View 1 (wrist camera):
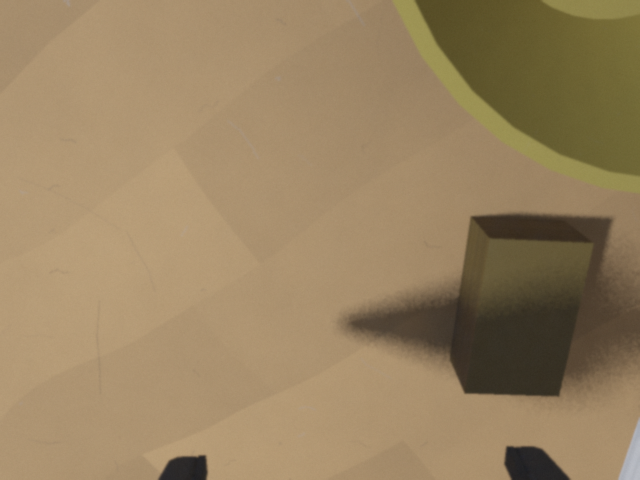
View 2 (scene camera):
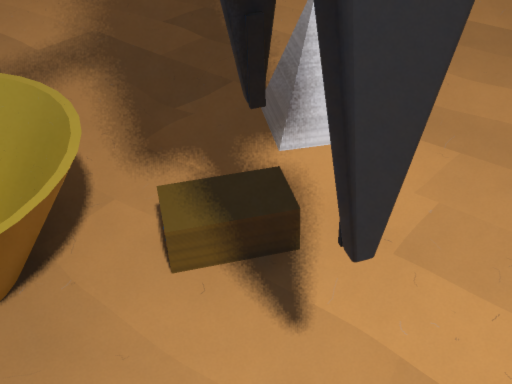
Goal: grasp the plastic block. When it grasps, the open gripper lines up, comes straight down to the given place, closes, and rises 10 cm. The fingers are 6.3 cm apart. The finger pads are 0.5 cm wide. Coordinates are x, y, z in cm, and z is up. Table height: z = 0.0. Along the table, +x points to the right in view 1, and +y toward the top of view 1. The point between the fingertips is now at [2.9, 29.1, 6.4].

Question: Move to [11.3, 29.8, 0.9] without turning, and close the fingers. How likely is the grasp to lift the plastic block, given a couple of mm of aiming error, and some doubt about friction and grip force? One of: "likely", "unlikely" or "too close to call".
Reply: unlikely

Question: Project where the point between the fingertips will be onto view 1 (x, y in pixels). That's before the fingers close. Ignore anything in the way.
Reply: [622, 307]
